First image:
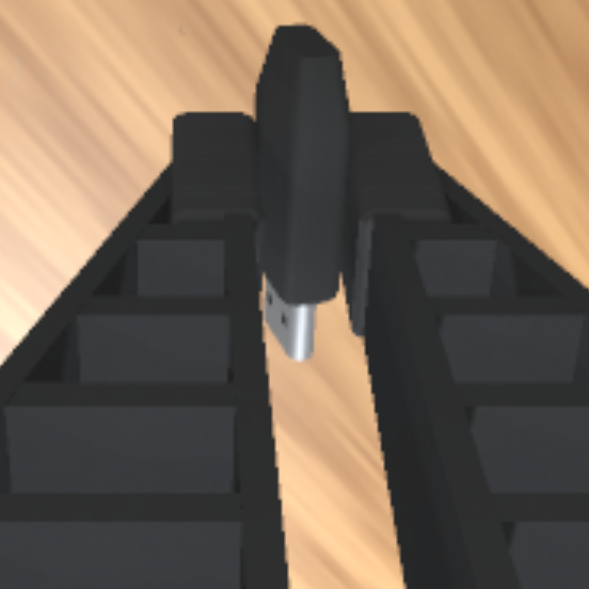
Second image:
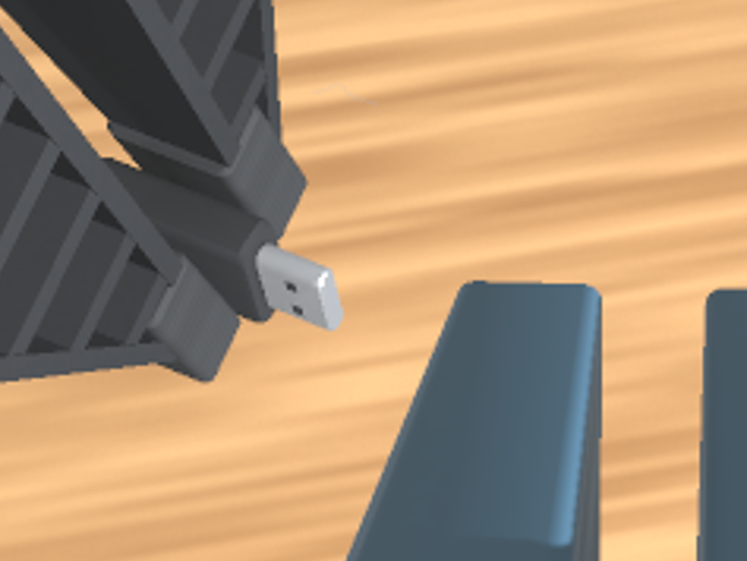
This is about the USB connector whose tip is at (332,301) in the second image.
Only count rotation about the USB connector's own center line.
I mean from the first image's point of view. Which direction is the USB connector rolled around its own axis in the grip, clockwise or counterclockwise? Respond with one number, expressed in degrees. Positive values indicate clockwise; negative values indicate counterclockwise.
-17

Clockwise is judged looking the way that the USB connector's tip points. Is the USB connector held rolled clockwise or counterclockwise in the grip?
counterclockwise

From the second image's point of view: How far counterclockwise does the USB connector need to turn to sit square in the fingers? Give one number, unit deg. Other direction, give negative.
+17

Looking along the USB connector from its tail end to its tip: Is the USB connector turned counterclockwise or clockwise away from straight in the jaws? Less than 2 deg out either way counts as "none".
counterclockwise
